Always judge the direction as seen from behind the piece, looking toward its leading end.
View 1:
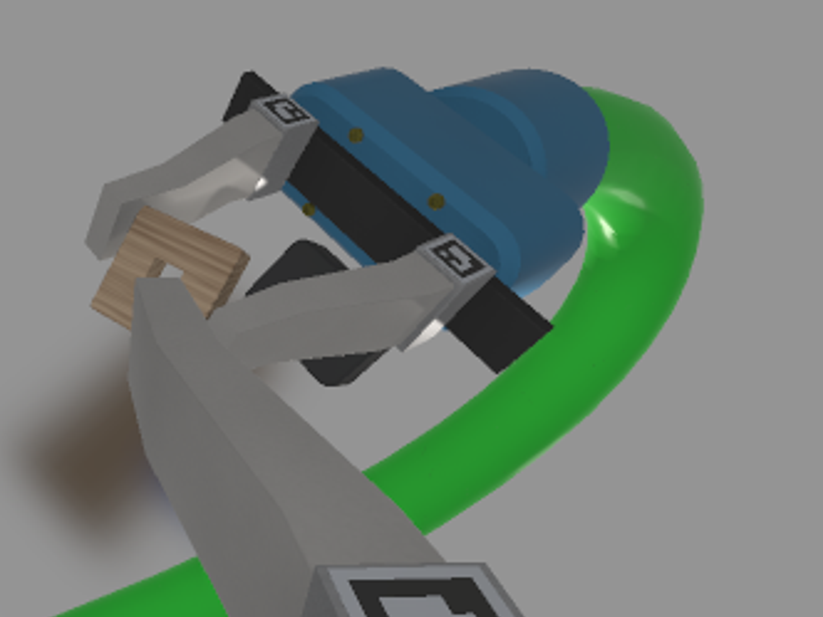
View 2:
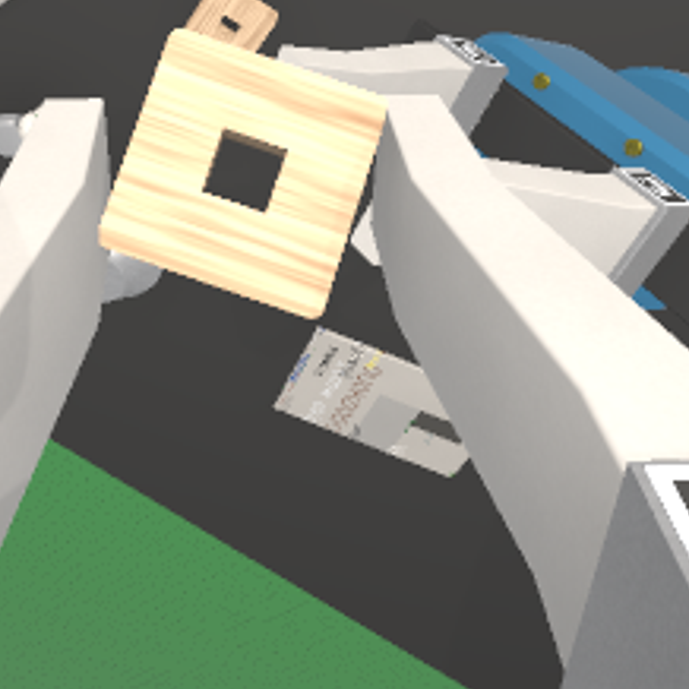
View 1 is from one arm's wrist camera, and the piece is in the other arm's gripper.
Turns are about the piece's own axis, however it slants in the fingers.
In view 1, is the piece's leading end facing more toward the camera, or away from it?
Toward
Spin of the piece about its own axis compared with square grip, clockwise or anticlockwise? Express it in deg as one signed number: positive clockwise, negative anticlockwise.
19.8
